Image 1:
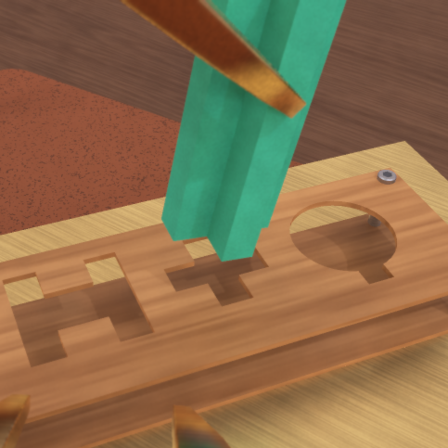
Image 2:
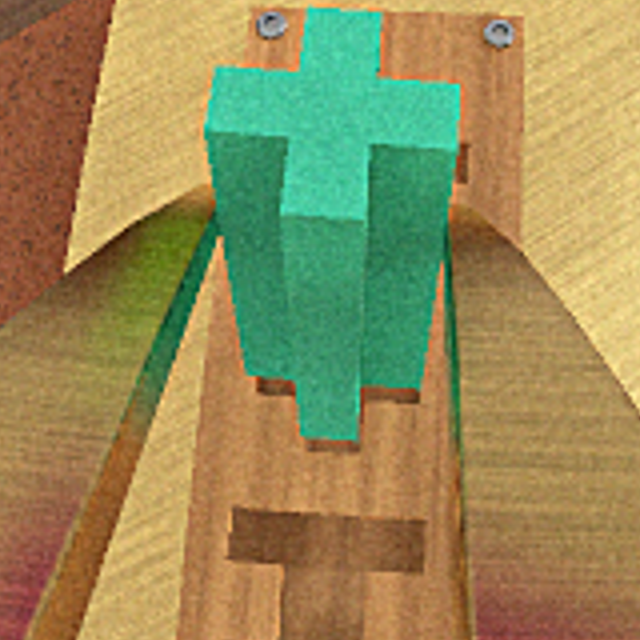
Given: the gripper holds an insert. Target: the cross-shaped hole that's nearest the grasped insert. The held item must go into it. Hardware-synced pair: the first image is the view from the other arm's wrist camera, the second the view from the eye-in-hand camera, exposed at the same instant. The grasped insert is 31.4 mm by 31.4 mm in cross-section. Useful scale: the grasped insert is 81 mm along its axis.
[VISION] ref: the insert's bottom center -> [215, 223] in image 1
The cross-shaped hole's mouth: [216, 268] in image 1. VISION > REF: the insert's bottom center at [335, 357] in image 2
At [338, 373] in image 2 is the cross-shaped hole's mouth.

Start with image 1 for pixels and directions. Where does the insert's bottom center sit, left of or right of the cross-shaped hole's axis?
left
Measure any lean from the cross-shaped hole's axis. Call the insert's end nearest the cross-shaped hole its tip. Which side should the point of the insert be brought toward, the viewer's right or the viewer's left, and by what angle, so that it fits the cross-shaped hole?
The viewer's right, 8.5°
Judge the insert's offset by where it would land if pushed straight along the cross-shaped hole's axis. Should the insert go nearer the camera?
No
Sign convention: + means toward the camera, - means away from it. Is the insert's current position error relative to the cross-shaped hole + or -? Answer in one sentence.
The error is +.
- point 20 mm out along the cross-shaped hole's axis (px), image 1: [220, 220]
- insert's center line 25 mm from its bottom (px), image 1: [233, 155]
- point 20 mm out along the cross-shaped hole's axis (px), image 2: [330, 345]
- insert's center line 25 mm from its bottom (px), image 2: [334, 299]
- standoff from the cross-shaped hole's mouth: 20.5 mm
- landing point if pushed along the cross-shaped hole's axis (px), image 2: [344, 385]
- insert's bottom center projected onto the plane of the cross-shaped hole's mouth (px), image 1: [211, 272]
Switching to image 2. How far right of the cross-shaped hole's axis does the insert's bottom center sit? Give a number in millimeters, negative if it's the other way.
1.1
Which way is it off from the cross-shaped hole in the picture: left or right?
Right
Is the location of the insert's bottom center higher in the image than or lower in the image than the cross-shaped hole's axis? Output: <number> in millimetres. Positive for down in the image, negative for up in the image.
2.4
